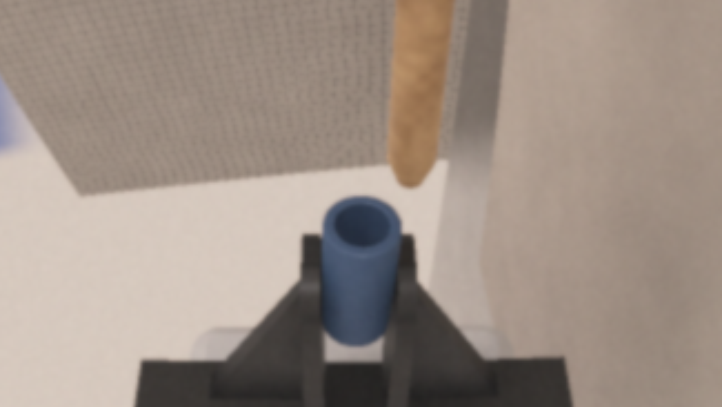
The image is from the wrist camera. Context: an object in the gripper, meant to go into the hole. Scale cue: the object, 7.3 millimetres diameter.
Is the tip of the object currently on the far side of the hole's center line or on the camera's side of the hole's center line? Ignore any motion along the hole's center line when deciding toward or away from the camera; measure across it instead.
Far side
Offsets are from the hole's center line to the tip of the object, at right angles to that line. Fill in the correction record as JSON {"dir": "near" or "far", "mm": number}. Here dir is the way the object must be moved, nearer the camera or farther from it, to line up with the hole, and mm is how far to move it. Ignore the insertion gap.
{"dir": "near", "mm": 9.5}
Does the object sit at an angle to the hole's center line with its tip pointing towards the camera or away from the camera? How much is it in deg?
Towards, 2°
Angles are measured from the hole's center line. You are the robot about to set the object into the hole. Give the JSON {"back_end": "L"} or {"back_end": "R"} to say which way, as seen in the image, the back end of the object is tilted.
{"back_end": "L"}
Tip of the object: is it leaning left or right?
Right.
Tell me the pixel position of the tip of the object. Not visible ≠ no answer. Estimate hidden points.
(409, 179)
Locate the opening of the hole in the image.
(362, 223)
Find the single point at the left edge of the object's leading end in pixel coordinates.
(396, 177)
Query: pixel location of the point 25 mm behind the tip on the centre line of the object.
(422, 40)
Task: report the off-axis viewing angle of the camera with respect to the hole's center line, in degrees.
40°
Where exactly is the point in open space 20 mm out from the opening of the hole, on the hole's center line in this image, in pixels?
(370, 120)
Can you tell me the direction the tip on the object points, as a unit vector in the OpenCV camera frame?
[0.01, 0.66, 0.75]
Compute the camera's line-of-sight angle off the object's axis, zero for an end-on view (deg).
46°
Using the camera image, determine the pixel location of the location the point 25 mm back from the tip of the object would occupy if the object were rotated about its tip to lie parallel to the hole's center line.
(427, 45)
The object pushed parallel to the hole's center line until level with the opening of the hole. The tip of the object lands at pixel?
(409, 180)
